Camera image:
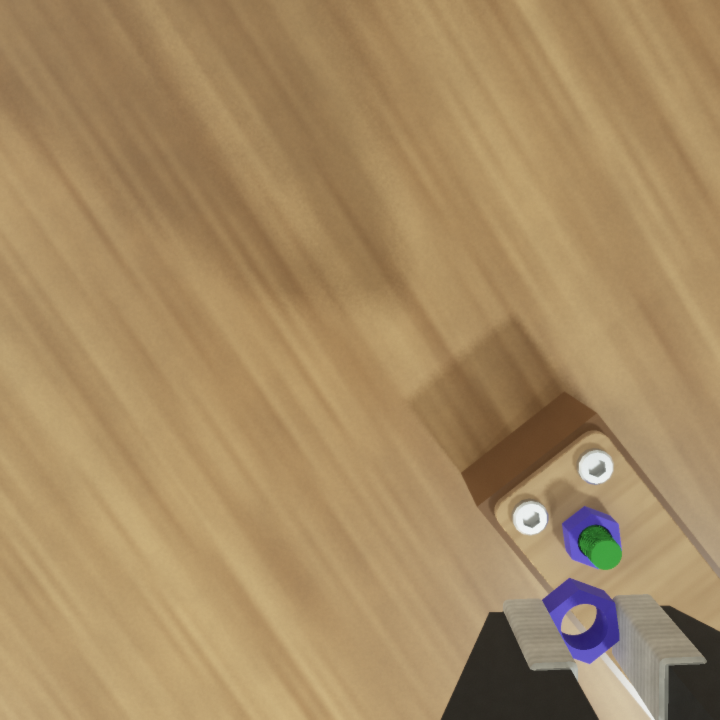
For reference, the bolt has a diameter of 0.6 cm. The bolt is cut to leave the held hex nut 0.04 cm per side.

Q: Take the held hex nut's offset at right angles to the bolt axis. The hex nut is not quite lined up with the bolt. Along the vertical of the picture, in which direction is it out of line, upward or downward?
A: Upward
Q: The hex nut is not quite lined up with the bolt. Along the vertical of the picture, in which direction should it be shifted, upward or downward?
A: Downward
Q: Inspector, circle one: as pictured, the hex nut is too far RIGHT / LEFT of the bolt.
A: Left
